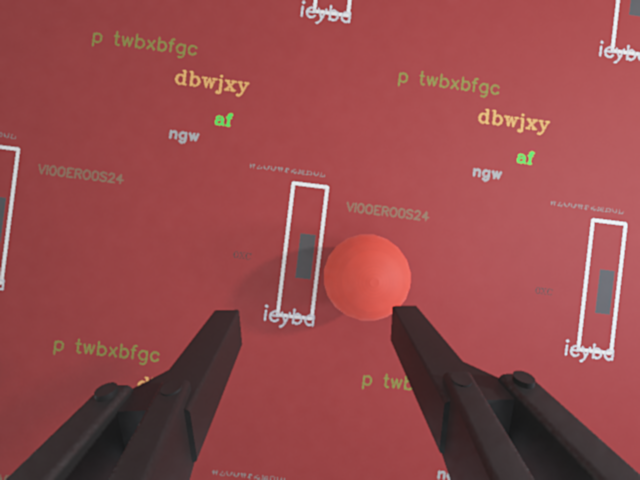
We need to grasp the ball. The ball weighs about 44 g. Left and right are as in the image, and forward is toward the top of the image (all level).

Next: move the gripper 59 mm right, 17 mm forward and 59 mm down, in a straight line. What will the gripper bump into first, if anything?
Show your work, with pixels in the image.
Path of the gripper's tip: (316, 325) to (416, 267)
Height above the table: 94 mm to 35 mm
After 66 mm, a finger hits the ball at (346, 290).
Answer: The ball

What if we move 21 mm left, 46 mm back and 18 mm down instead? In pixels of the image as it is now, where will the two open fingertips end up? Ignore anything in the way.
(203, 420) and (335, 416)

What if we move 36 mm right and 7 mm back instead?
(333, 346) and (482, 341)

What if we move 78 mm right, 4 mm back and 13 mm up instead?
(459, 350) and (624, 346)

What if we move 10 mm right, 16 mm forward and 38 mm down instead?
(279, 275) and (392, 272)

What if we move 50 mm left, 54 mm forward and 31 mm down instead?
(152, 198) and (272, 196)

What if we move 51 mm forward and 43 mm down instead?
(261, 207) and (370, 205)

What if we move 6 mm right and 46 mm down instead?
(273, 303) and (381, 300)
